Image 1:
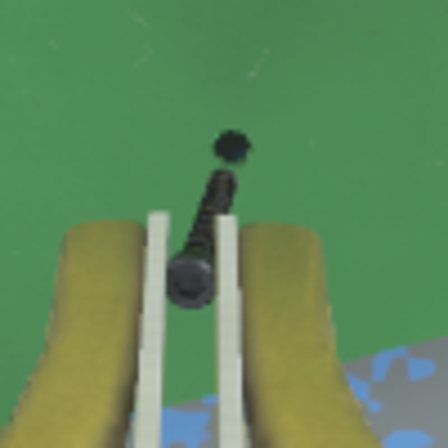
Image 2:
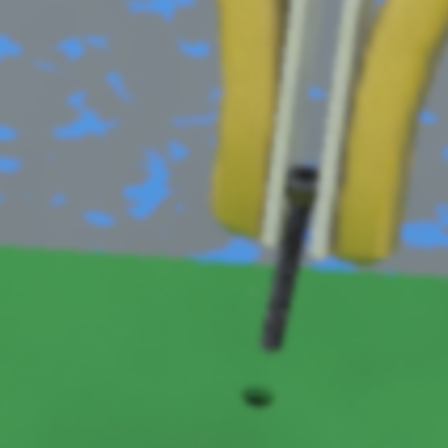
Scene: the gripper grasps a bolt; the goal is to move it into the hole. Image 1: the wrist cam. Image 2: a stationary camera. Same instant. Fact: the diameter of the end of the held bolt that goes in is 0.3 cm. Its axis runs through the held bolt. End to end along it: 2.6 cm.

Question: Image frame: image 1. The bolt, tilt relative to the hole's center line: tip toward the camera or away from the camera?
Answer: away

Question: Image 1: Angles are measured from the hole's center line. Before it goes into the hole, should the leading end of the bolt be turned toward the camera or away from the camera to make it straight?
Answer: toward

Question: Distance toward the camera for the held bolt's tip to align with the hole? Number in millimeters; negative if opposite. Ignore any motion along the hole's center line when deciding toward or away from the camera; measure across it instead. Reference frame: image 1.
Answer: 0.6

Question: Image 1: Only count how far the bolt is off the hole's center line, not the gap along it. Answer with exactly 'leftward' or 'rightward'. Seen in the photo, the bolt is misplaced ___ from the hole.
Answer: leftward

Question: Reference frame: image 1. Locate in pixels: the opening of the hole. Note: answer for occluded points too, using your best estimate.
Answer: [231, 149]

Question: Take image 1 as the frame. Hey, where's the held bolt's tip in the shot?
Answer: [223, 181]

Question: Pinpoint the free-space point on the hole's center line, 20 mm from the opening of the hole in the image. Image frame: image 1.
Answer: [235, 223]

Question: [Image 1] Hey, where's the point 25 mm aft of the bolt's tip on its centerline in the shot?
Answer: [191, 280]

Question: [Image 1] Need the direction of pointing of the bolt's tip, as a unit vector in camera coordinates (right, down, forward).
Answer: [0.13, -0.35, 0.93]

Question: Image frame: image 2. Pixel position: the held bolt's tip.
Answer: [270, 345]

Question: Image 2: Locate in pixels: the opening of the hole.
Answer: [257, 396]

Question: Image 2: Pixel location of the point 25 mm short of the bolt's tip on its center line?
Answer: [305, 182]

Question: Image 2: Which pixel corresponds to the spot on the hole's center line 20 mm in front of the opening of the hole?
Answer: [267, 263]

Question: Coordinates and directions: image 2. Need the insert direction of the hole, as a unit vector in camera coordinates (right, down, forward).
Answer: [0.02, 0.73, 0.69]

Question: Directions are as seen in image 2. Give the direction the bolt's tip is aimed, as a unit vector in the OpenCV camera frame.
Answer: [-0.07, 0.67, 0.74]

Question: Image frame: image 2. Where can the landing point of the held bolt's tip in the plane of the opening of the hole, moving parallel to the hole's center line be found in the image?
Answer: [266, 395]

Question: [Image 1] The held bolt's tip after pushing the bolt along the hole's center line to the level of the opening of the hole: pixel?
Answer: [222, 155]
